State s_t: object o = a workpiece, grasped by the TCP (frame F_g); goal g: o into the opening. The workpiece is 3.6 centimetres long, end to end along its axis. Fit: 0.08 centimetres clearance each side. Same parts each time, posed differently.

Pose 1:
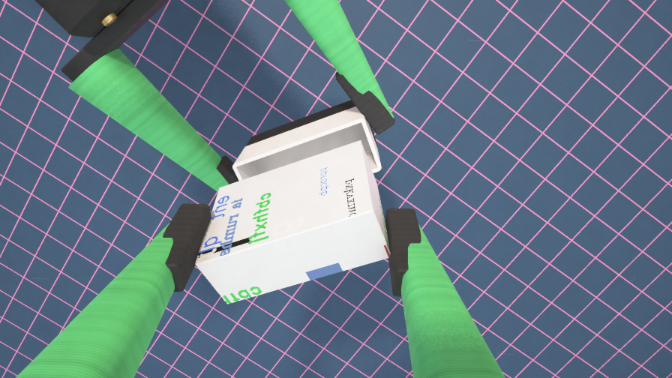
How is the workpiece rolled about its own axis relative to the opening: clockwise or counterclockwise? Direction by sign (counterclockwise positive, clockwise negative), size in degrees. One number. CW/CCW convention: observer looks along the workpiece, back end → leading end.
0

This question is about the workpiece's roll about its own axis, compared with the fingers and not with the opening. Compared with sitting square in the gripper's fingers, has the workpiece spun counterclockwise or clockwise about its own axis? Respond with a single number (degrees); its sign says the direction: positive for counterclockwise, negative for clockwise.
+21

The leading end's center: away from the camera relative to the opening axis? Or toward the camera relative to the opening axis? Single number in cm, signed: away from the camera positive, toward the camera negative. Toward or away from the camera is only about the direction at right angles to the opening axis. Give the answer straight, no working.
-0.21

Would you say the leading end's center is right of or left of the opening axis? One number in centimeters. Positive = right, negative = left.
-0.14

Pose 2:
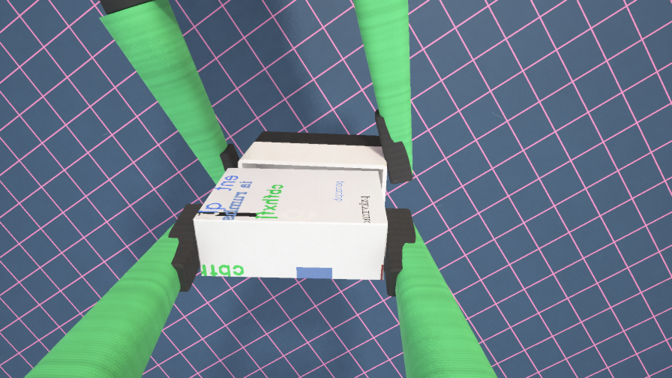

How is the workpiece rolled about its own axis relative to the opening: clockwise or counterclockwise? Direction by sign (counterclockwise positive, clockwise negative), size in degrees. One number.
0

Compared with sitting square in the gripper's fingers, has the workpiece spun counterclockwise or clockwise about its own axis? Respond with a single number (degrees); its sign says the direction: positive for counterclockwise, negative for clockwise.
0

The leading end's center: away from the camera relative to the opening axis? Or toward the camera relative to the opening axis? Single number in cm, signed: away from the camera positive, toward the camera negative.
-0.37

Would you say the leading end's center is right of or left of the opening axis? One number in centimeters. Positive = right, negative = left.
-0.25

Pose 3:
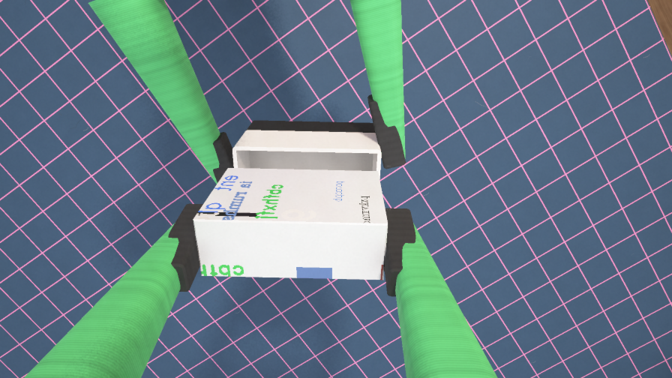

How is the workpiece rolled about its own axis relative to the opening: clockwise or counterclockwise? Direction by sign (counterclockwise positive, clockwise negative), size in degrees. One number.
0

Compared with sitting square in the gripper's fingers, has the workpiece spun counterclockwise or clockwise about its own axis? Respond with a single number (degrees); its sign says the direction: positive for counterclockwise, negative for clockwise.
0

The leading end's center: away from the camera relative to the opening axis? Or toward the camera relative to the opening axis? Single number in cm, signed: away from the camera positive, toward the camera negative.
0.00

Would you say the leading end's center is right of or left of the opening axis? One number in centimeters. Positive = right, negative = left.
0.00

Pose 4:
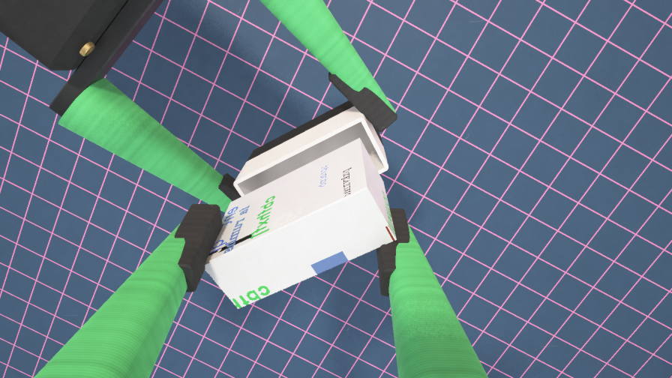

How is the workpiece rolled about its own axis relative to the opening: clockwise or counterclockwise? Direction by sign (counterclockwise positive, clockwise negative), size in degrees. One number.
0

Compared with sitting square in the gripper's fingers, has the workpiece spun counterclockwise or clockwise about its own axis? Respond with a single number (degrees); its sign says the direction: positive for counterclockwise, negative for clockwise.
+29

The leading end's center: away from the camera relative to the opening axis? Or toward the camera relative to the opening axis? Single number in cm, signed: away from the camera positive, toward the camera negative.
+0.07

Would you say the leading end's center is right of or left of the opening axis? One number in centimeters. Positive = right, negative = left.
-0.02
